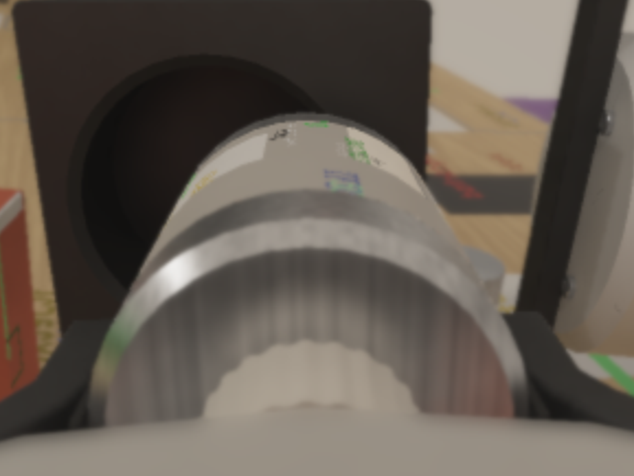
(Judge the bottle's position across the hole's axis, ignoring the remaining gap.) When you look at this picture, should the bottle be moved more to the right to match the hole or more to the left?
left
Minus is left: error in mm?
17 mm
